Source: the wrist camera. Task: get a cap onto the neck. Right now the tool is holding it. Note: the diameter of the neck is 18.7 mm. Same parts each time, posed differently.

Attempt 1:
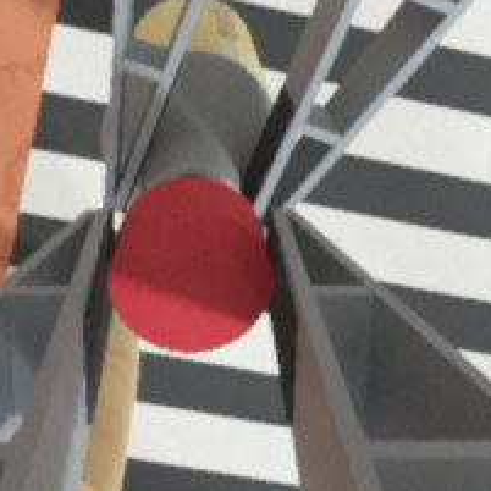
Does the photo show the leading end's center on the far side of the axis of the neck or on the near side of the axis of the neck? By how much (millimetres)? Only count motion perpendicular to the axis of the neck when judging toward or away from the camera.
0 mm
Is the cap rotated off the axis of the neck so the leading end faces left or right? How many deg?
0°

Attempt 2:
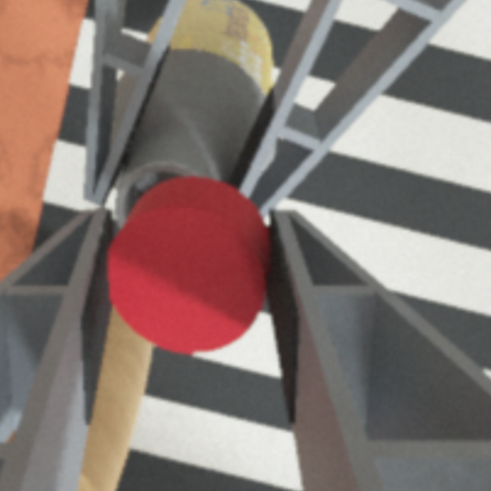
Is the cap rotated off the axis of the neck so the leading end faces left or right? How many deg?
Right, 6°

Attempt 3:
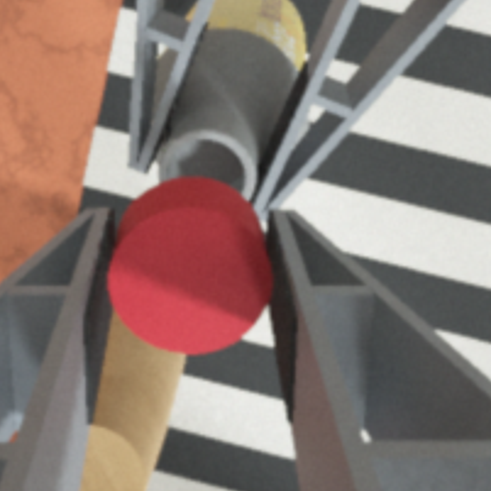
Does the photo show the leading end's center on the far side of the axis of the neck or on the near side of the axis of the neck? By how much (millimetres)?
Far side, 3 mm
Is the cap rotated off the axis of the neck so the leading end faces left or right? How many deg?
Left, 7°

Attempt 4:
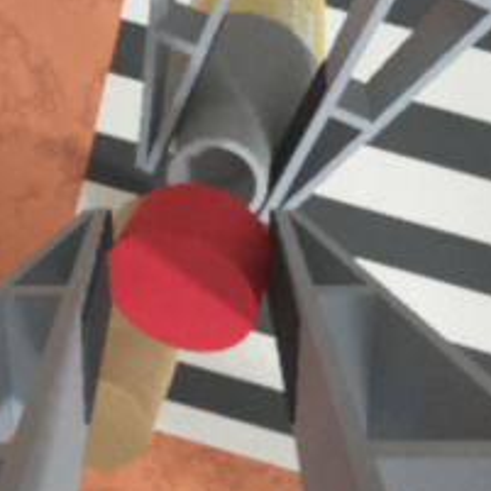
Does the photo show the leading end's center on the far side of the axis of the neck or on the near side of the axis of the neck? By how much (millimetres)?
Far side, 1 mm
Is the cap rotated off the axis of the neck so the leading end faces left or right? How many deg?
Right, 8°

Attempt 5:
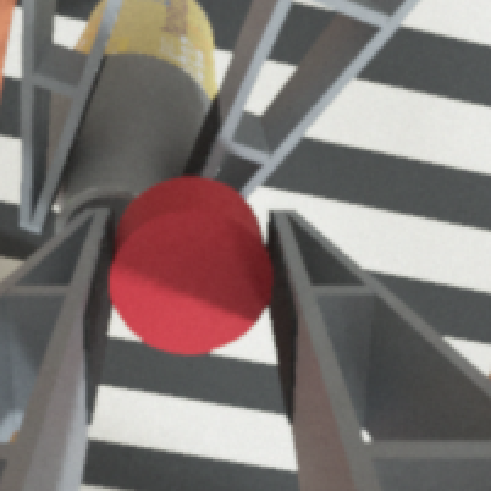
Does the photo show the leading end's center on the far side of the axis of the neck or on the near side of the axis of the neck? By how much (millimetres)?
Near side, 2 mm
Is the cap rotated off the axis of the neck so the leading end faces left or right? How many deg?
Left, 2°

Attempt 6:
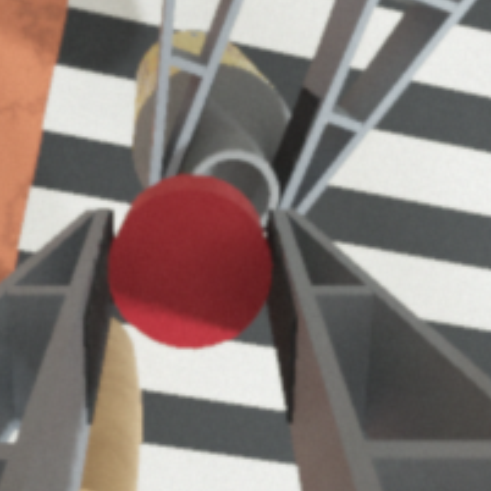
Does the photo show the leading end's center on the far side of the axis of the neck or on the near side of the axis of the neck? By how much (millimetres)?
Near side, 2 mm
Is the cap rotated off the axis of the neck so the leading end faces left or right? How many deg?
Right, 3°

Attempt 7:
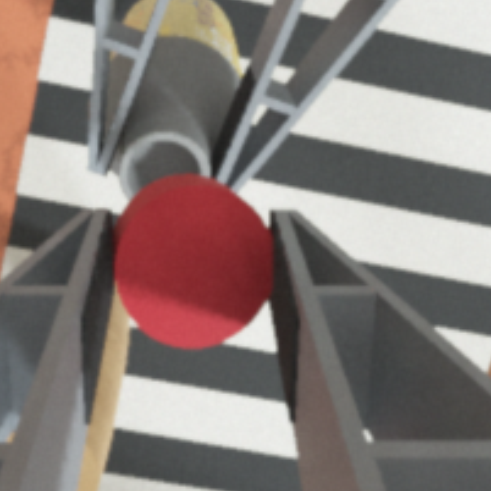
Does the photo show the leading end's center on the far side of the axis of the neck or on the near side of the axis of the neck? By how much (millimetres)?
0 mm
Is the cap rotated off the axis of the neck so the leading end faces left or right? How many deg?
Left, 8°

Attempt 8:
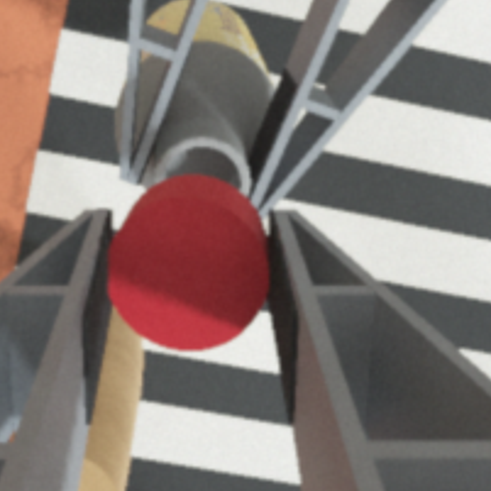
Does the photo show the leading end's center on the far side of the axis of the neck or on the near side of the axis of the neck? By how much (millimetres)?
Far side, 2 mm
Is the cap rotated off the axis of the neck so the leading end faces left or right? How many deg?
Right, 6°
